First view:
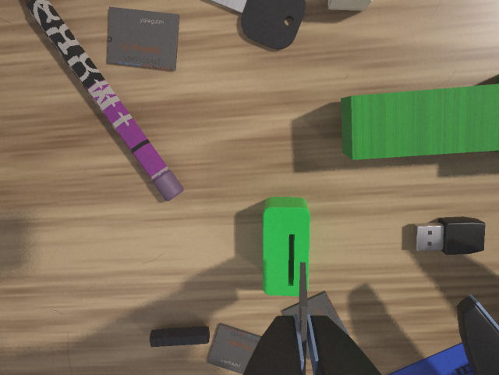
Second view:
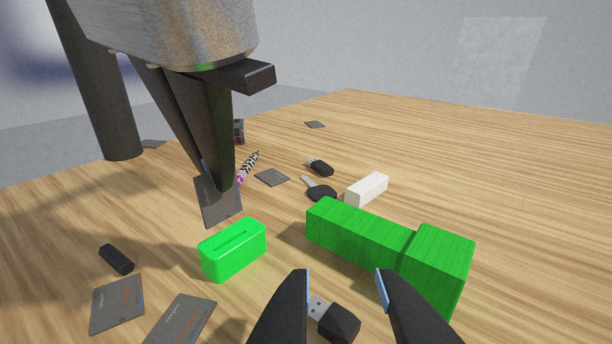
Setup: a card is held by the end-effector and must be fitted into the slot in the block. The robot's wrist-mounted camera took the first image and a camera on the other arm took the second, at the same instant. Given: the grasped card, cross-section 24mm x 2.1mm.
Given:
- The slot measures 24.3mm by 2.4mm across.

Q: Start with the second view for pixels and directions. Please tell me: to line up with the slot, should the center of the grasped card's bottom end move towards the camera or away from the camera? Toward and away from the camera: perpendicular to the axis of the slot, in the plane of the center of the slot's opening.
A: Away

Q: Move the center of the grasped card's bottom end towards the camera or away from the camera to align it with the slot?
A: Away

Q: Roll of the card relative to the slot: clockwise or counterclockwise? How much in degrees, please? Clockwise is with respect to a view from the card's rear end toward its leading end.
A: 0°

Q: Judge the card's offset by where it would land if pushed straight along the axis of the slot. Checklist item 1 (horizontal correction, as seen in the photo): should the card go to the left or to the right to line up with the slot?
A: Right

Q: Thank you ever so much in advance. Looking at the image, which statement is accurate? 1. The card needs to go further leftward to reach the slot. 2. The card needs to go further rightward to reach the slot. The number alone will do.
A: 2

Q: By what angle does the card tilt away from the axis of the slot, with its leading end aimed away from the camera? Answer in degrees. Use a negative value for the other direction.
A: -2

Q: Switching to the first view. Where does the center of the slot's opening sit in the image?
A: [291, 260]

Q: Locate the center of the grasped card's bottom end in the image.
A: [301, 290]

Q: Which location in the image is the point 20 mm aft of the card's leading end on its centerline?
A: [302, 319]

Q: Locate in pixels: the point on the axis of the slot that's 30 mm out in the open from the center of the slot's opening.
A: [293, 293]

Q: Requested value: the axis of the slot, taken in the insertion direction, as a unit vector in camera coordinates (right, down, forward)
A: [0.07, -0.20, 0.98]

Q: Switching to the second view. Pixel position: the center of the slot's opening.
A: [230, 240]

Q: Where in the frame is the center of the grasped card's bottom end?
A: [224, 219]

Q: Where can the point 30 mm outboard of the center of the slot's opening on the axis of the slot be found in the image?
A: [224, 200]

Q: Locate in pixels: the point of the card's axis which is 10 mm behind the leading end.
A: [221, 204]

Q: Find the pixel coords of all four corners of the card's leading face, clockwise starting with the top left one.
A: [205, 228], [240, 209], [242, 210], [207, 230]

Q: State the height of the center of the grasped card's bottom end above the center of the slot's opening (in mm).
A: 20.4

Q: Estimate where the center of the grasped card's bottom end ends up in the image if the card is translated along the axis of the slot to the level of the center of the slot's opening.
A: [229, 245]

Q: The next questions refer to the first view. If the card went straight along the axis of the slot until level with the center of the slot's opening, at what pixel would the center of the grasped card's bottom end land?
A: [299, 268]
